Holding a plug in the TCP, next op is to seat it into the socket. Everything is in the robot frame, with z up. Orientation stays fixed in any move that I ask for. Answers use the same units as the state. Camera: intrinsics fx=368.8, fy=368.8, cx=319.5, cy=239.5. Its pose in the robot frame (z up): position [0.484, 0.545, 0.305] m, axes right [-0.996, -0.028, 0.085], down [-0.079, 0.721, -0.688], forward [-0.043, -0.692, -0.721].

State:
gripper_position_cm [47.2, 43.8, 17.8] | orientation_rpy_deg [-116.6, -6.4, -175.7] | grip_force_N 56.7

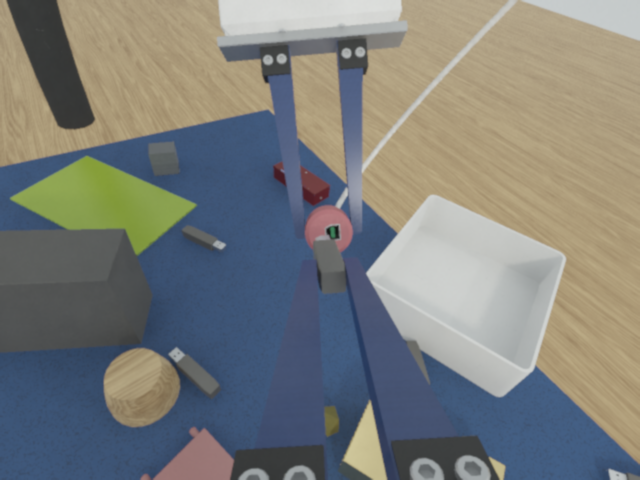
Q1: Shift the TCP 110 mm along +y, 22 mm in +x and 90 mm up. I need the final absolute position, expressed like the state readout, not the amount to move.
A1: [49.4, 54.8, 26.8]
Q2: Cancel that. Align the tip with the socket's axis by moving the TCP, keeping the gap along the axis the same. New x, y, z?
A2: [46.5, 43.7, 18.0]
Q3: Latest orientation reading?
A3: [-116.6, -6.4, -175.7]
